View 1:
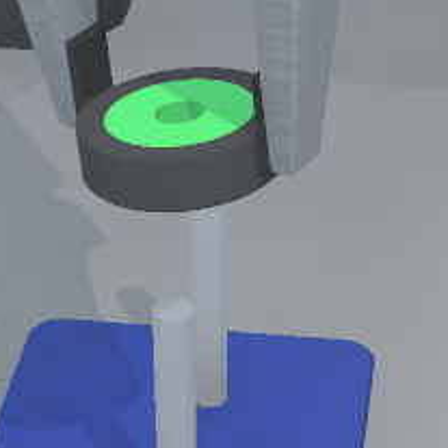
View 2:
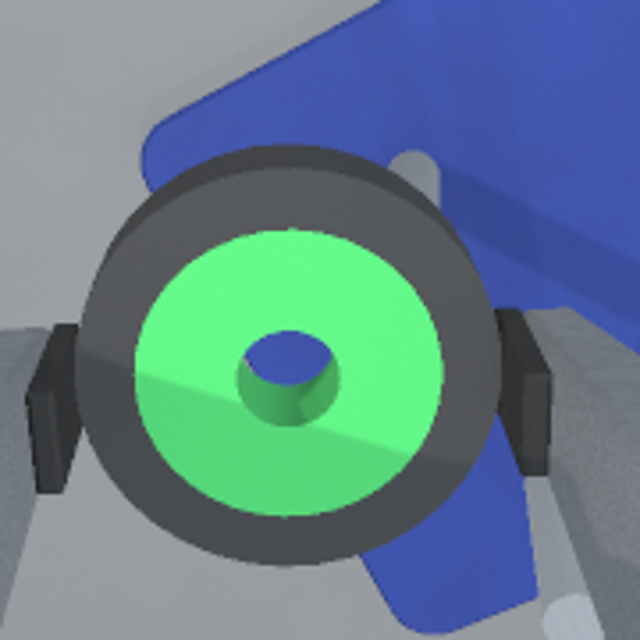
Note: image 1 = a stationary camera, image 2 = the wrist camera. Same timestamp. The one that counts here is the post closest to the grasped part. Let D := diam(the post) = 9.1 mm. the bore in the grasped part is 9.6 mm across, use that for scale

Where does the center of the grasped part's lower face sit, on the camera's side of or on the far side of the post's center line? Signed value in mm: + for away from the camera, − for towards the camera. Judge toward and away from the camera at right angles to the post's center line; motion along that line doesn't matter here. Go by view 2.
-7.5

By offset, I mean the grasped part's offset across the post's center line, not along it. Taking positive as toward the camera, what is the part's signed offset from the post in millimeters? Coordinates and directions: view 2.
+7.5 mm

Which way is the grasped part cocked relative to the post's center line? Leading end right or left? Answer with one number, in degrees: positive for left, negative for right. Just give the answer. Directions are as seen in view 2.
6

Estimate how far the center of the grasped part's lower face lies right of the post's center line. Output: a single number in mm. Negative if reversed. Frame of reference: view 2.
-12.1

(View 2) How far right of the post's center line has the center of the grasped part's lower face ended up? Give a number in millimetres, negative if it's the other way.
-12.1
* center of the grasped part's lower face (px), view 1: [185, 164]
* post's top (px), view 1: [173, 309]
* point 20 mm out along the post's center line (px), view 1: [171, 228]
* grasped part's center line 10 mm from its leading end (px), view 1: [180, 114]
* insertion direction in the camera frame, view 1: [0.04, 0.69, 0.72]
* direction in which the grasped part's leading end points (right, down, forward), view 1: [0.12, 0.74, 0.66]
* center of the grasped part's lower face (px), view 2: [287, 340]
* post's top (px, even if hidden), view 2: [404, 296]
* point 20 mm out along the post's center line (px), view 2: [400, 350]
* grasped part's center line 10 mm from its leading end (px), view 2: [288, 377]
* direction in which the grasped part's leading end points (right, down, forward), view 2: [-0.01, -0.40, 0.92]
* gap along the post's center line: 42.6 mm
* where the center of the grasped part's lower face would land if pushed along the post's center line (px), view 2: [320, 225]
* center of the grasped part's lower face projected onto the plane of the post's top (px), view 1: [188, 347]
